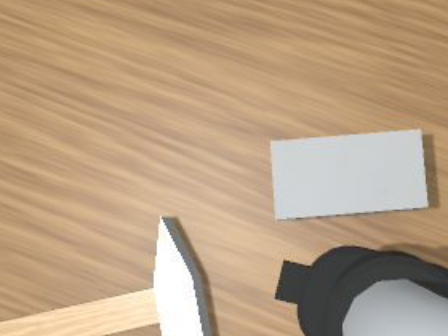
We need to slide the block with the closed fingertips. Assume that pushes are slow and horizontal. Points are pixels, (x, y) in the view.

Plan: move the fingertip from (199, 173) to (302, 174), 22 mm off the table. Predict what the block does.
It slides along with almost no turn.

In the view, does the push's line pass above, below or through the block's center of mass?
Through it

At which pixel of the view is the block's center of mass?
(349, 175)

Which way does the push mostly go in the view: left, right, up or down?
right
